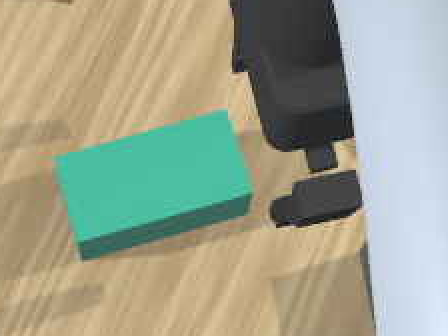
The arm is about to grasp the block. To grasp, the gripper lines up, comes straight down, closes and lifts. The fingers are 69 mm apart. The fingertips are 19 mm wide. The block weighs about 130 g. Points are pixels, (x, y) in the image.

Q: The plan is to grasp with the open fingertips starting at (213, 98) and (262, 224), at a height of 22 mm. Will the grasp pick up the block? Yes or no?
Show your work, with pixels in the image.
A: Way in: clear.
The fingers overlap it by 16 mm from their tips.
Width at the pads: 44 mm
Once gripped, the pads press on it head-on.
Weight: about 130 g
Center of mass: (152, 186), 41 mm horizontally from the middle of where it's gripped
The pads can hold that.
Answer: Yes
